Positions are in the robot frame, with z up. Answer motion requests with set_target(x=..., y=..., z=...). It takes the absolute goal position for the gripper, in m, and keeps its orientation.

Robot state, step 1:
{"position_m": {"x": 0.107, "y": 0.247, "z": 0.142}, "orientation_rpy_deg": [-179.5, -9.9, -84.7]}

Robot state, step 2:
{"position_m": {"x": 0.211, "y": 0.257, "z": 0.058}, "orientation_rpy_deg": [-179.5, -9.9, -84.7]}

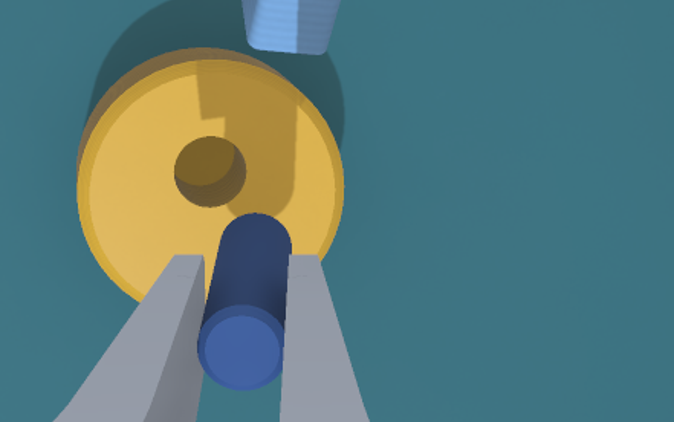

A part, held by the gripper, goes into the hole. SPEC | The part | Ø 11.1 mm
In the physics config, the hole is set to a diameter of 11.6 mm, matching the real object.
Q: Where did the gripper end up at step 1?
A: {"x": 0.107, "y": 0.247, "z": 0.142}
